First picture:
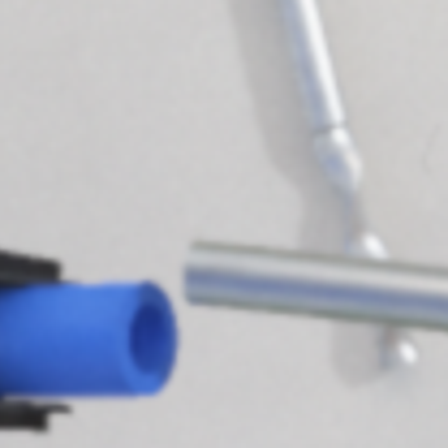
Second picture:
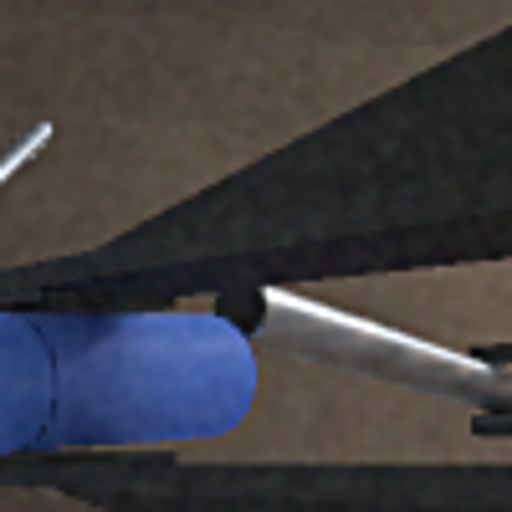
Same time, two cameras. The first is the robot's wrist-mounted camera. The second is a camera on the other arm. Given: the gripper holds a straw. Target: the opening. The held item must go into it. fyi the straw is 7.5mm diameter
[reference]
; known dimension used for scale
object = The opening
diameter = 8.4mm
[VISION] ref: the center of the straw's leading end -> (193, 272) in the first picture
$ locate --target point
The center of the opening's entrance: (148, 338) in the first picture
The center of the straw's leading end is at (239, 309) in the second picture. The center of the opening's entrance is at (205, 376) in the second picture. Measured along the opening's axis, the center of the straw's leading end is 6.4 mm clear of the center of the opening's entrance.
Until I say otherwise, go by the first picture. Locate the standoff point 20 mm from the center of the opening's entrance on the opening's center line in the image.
(289, 335)

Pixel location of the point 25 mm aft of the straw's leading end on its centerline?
(392, 293)

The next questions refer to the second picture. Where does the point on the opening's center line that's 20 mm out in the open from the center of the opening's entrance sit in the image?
(307, 373)

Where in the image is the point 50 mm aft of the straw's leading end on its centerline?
(384, 354)

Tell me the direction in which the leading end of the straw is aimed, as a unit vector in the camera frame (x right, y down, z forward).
[-0.51, -0.05, -0.86]

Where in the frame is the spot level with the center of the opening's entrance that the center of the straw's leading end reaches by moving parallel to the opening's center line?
(204, 308)

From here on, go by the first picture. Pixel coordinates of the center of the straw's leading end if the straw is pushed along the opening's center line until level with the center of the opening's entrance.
(150, 274)

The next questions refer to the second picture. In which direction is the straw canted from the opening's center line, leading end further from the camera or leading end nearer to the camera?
nearer

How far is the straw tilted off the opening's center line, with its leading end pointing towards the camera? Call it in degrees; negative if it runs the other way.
12
